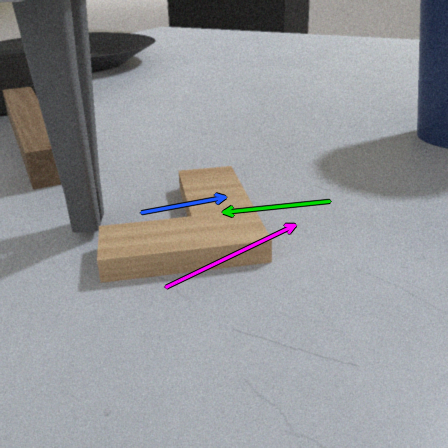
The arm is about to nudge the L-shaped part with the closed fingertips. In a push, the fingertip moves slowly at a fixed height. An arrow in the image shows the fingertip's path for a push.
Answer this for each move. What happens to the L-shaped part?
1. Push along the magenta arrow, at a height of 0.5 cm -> It slides, and turns counterclockwise by about 20° (seen from above).
